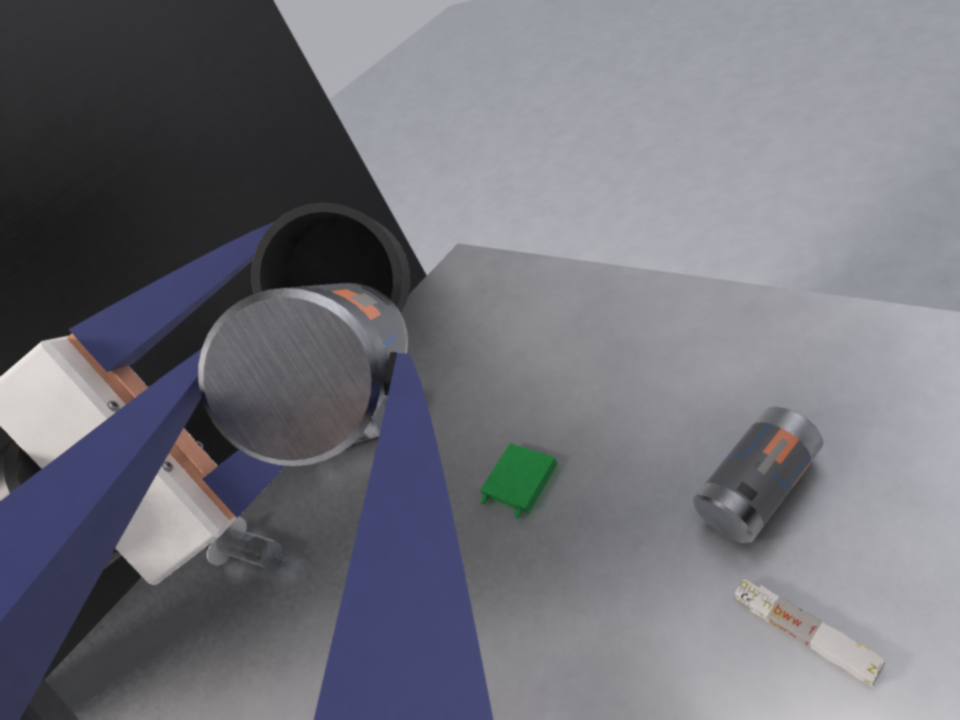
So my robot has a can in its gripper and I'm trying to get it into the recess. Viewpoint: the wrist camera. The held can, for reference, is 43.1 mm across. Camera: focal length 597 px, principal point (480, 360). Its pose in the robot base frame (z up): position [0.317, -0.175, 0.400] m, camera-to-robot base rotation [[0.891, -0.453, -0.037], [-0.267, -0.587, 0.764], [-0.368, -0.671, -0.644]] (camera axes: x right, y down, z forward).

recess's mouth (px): (326, 279)
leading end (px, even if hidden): (351, 339)
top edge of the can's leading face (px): (350, 288)
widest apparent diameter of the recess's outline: 135 px
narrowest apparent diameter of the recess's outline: 130 px
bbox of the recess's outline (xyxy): [260, 212, 392, 344]
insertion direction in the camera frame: [-0.03, -0.15, 0.99]
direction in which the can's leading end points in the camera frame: [-0.04, -0.14, 0.99]
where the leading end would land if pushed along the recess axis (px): (352, 339)
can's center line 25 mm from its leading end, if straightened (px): (338, 348)
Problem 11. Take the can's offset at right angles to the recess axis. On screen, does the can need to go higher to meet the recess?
Yes
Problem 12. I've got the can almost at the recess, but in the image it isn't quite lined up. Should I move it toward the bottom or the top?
top
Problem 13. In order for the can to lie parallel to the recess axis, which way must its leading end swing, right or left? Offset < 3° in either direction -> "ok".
ok
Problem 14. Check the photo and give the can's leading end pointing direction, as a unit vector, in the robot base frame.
[-0.01, 0.85, -0.53]
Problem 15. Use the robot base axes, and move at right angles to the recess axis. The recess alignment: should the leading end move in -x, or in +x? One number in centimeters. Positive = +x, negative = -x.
0.2
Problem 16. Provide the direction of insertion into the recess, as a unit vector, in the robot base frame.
[0.00, 0.85, -0.53]
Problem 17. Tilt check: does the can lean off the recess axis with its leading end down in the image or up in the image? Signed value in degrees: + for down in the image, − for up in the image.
0
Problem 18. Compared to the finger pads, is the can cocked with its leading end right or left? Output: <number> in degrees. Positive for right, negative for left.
0
